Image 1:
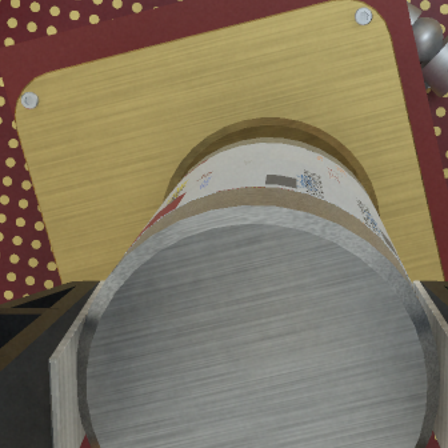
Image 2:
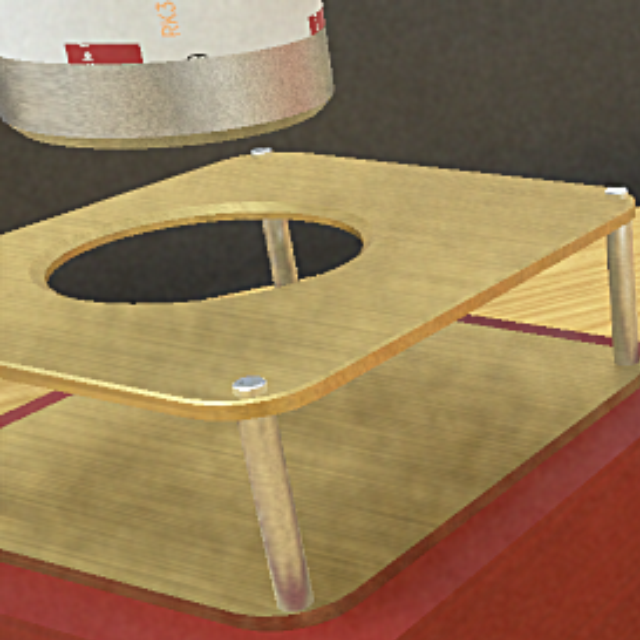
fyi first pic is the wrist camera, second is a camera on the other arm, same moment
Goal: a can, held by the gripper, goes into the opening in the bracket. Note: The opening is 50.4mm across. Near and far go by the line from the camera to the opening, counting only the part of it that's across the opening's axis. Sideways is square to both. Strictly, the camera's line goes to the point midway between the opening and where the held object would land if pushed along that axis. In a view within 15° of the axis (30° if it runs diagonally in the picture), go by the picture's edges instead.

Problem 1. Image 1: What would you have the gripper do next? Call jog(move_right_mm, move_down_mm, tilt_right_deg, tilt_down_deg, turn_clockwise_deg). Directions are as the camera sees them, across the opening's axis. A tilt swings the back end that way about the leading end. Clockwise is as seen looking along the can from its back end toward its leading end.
jog(0.0, 0.4, 1, 0, 0)
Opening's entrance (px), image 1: (270, 227)
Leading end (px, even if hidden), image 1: (269, 246)
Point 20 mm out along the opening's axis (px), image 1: (269, 246)
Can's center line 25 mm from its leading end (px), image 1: (266, 276)
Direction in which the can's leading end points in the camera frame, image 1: [0.03, -0.17, 0.99]
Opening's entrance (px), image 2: (207, 247)
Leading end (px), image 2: (175, 112)
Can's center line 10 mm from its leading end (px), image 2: (161, 45)
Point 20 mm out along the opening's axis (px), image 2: (180, 124)
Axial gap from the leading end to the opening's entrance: 21.9 mm
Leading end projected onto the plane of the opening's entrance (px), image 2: (204, 248)
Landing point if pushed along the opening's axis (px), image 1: (270, 225)
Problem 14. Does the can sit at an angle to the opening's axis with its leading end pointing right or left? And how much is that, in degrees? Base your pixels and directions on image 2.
1 deg left
